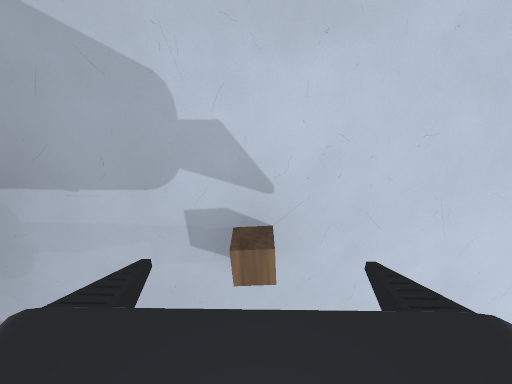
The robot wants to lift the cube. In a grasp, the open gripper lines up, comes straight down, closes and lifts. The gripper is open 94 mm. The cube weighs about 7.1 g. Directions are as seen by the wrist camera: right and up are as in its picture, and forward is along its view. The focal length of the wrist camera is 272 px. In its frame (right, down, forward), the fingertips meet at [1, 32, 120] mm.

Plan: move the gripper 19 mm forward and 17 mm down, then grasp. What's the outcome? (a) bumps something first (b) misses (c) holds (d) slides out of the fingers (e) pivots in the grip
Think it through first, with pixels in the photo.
Open fingertips: [165, 285] and [349, 288]
Their height above the table: 28 mm
Way in: clear.
Between the pads: nothing. They close 5 mm short of it.
Answer: b
